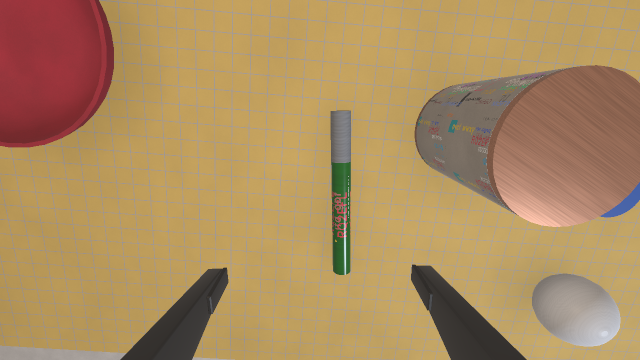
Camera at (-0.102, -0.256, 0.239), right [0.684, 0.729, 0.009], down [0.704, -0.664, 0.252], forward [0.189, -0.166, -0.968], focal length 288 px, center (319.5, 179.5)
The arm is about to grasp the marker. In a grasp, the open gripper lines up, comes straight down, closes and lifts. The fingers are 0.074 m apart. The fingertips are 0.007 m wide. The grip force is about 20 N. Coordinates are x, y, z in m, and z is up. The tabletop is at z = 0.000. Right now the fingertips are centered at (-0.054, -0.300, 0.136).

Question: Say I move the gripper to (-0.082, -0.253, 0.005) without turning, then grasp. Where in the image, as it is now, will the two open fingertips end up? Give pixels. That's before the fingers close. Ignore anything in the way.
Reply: (291, 122) and (383, 121)

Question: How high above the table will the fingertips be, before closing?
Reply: 0.005 m

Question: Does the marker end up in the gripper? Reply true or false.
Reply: true

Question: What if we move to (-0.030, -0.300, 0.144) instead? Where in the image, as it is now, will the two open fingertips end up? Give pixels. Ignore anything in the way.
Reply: (267, 324) and (454, 321)

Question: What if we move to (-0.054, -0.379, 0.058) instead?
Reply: (186, 279) and (290, 278)

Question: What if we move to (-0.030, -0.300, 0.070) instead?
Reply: (286, 239) and (401, 238)
